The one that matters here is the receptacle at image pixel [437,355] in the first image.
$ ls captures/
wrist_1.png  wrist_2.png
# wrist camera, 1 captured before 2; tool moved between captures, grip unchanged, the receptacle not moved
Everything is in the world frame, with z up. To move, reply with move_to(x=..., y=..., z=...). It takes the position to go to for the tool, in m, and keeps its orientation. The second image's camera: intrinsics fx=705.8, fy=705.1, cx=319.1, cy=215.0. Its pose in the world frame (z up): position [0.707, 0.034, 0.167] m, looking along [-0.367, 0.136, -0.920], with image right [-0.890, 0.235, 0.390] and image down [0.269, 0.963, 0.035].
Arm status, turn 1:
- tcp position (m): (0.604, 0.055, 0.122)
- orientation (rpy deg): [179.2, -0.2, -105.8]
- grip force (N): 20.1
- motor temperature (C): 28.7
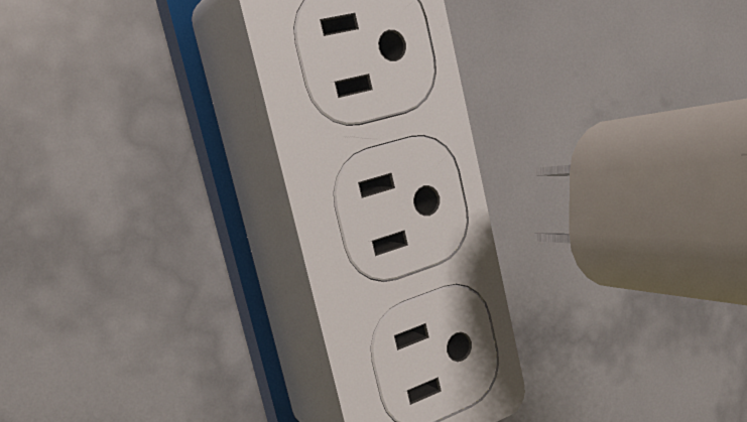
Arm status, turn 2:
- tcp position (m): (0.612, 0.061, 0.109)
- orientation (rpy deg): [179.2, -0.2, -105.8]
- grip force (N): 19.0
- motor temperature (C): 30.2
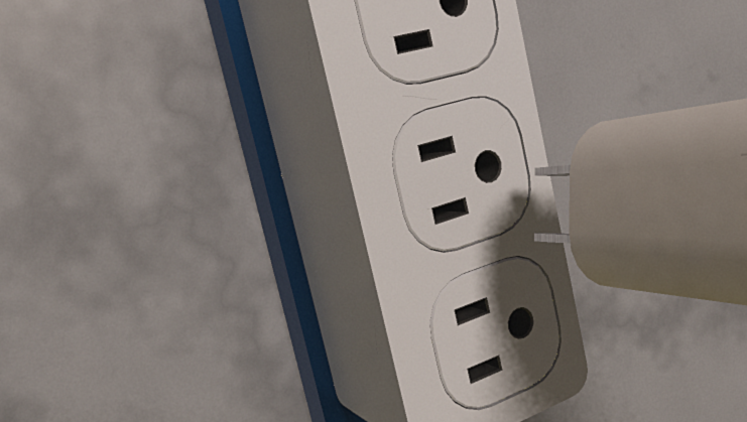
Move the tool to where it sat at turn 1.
move_to(x=0.604, y=0.055, z=0.122)
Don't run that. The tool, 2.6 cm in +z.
move_to(x=0.612, y=0.061, z=0.135)
